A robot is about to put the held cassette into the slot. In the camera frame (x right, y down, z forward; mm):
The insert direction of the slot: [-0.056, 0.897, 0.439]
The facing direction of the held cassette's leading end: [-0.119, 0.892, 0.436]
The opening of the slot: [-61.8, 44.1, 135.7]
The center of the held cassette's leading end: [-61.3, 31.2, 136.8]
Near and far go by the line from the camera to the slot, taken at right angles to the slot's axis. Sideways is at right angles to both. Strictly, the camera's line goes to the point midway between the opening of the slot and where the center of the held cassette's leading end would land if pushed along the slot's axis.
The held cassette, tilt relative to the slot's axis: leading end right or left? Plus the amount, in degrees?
Left, 3.2°
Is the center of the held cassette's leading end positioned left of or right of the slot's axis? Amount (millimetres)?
Right, 3.0 mm
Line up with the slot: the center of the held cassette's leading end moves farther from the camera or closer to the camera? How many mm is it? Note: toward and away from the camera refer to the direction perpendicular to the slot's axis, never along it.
Closer, 6.0 mm
